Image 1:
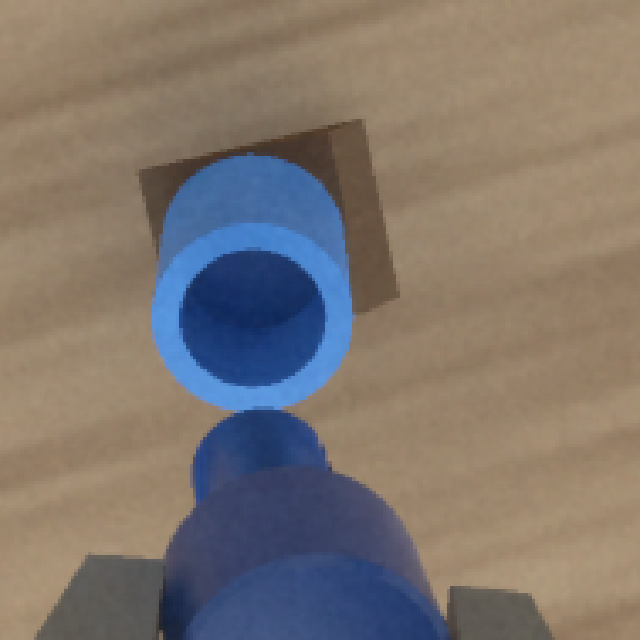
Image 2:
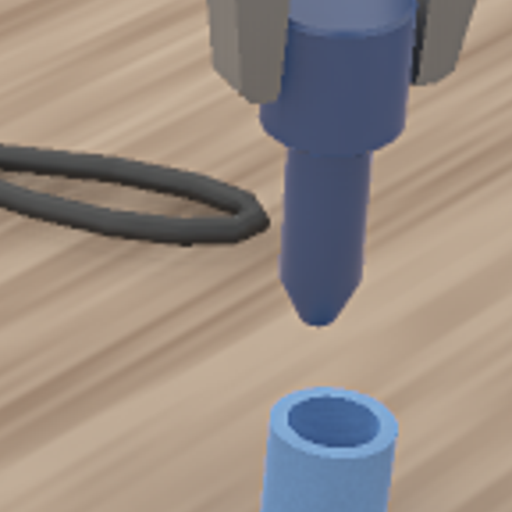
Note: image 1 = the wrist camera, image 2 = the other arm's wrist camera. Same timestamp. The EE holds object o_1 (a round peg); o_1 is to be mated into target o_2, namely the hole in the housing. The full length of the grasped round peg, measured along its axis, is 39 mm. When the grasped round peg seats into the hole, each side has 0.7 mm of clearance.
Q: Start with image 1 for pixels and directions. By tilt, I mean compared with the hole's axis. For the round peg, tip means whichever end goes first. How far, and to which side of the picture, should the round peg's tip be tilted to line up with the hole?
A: 4.7° to the right
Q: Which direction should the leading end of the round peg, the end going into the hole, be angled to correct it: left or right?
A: right
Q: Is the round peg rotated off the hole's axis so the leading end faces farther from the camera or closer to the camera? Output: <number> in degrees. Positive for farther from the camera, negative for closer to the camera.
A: 3.6
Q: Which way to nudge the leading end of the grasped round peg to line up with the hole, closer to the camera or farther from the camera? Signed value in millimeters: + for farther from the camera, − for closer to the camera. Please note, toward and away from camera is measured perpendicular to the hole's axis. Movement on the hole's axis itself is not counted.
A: -5.2
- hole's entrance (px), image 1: x=252, y=318
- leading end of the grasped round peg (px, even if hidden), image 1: x=253, y=446
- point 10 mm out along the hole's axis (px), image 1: x=252, y=369
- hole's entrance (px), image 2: x=333, y=421
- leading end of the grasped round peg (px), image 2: x=317, y=315
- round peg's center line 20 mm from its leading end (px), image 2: x=328, y=159
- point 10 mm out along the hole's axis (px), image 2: x=343, y=344
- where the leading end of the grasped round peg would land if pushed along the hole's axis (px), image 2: x=308, y=398
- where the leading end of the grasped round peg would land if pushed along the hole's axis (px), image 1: x=253, y=387
